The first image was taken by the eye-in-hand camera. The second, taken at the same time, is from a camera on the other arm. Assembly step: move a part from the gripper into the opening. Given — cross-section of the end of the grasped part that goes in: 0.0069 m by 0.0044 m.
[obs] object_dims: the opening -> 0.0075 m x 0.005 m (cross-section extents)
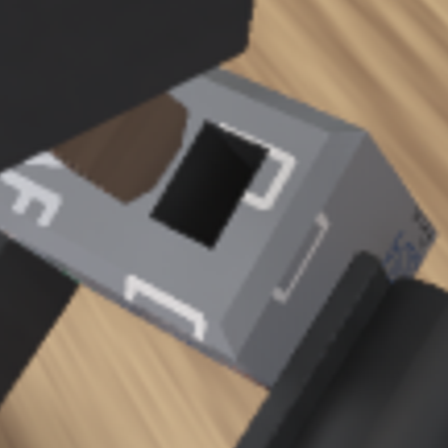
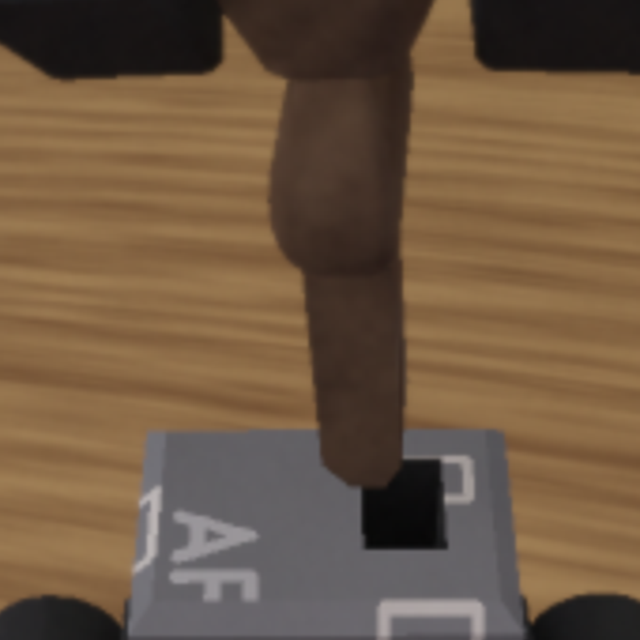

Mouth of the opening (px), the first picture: (208, 183)
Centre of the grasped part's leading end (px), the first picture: (154, 163)
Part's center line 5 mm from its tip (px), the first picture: (122, 135)
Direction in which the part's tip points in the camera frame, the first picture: [0.54, 0.38, 0.76]
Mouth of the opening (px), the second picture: (403, 502)
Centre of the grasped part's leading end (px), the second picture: (369, 467)
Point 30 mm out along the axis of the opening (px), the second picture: (424, 78)
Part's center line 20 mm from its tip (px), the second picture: (348, 190)
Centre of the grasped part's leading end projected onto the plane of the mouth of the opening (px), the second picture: (367, 513)
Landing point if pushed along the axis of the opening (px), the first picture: (175, 181)
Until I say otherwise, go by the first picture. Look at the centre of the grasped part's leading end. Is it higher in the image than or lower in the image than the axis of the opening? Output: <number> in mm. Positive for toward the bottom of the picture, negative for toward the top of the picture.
-1
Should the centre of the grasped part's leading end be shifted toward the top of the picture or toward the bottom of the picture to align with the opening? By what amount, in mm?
1 mm down
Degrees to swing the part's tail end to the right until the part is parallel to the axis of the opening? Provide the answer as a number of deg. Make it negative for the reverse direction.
3
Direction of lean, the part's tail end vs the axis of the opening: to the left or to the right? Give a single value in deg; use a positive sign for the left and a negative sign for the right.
3
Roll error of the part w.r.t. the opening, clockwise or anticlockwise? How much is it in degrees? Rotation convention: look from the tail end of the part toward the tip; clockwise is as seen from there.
5 deg clockwise
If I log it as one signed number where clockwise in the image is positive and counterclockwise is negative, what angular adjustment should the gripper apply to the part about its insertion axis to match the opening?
-5°
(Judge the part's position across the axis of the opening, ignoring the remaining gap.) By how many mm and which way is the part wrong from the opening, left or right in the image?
2 mm left
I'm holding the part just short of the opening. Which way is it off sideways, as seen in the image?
Left.
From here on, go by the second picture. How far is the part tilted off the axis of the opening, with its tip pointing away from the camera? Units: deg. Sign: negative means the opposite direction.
0
